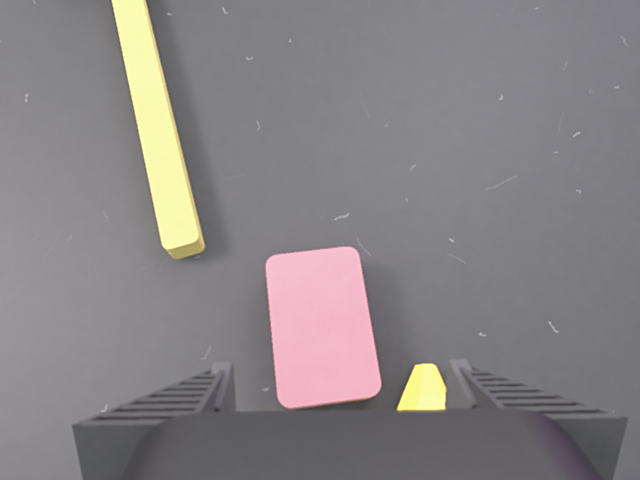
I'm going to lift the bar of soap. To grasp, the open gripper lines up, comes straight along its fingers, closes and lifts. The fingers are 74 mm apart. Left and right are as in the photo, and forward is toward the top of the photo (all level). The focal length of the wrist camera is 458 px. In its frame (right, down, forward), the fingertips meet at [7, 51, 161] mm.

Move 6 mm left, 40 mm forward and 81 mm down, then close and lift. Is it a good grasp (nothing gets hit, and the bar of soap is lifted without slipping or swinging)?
Yes
